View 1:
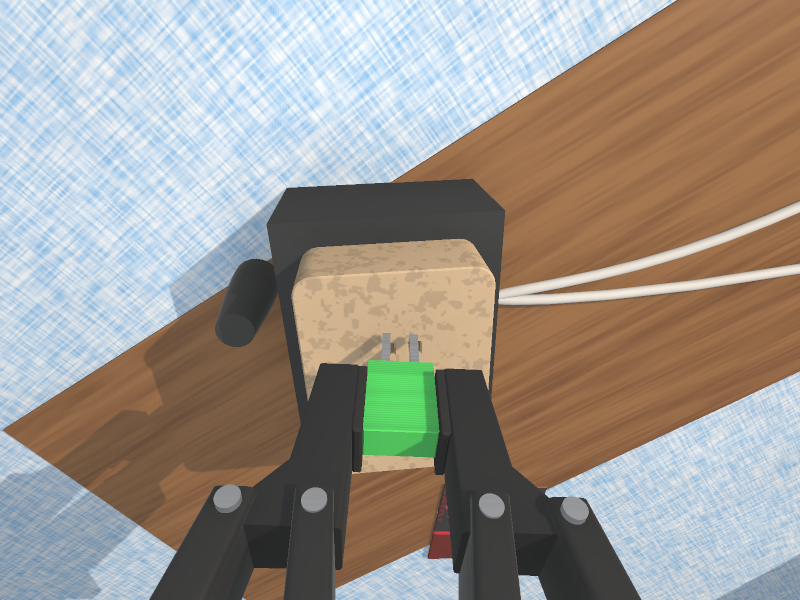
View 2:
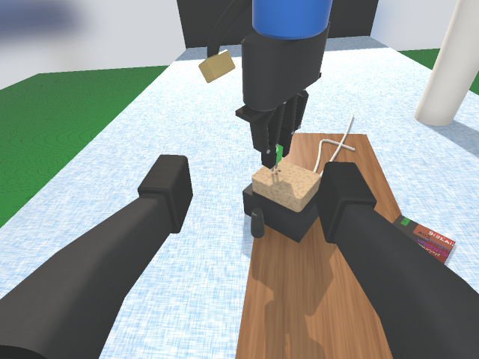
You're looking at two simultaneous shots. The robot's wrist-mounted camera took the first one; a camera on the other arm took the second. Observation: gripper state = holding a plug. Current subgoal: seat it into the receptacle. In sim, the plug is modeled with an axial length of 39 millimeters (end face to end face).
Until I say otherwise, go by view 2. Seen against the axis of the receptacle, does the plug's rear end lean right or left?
Right
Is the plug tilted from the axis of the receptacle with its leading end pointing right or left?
Left
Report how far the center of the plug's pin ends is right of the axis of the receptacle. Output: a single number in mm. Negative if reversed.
-5.3
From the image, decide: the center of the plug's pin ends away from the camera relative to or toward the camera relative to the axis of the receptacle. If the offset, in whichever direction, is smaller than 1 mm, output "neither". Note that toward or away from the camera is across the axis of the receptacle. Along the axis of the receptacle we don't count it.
Away
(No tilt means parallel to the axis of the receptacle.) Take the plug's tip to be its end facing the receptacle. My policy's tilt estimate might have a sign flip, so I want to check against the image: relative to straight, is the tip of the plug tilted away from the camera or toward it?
The tip is tilted away from the camera.
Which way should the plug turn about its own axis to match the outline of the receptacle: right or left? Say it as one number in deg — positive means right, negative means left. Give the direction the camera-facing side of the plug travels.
5
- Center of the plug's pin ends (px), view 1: (400, 336)
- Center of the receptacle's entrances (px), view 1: (401, 348)
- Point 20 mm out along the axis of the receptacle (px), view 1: (407, 389)
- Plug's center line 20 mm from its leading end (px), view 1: (400, 385)
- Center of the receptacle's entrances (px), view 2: (278, 172)
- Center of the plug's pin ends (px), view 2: (274, 169)
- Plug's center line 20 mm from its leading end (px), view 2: (275, 159)
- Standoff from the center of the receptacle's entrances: 2.5 mm
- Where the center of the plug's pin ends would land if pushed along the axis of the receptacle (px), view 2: (274, 171)
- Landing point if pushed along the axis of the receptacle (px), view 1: (399, 332)
